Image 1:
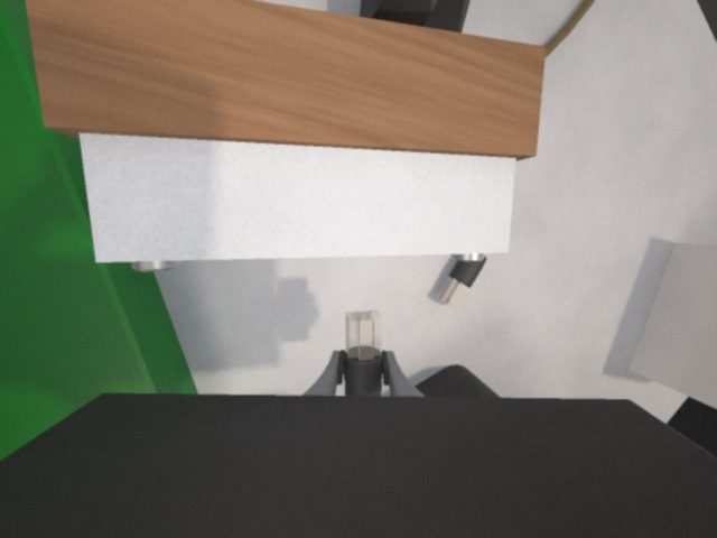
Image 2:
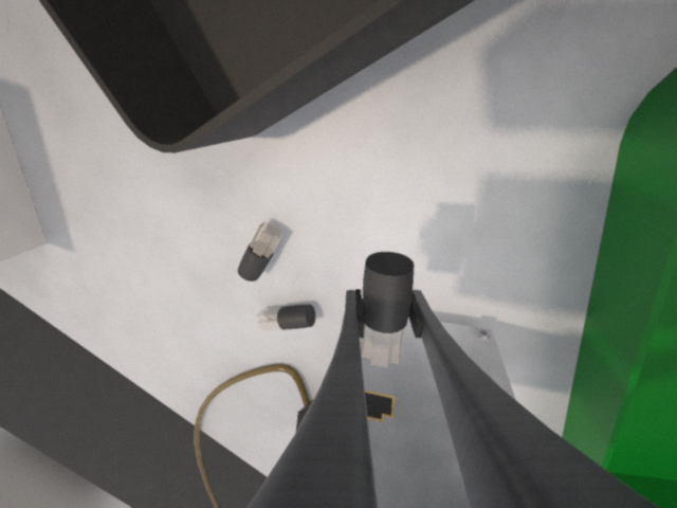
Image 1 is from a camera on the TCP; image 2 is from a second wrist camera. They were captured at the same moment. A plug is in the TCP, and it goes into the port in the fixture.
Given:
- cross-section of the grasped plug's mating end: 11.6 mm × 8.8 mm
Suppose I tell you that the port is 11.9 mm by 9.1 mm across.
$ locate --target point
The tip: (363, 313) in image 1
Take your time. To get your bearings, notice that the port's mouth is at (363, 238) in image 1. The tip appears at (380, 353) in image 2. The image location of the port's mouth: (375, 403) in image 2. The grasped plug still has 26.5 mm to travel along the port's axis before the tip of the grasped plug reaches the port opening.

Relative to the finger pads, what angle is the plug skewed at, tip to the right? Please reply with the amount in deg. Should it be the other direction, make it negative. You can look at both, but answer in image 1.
0

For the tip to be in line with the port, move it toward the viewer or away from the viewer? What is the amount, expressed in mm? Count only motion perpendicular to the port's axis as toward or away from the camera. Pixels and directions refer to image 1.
0.0 mm
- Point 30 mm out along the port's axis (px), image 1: (363, 322)
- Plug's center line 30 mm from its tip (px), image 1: (362, 391)
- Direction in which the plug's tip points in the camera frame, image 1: [0.00, -0.99, -0.15]
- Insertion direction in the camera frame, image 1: [0.00, -0.99, -0.15]
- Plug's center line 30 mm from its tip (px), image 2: (388, 275)
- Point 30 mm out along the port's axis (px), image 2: (381, 345)
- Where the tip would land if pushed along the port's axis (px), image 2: (375, 403)
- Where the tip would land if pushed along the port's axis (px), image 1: (363, 238)
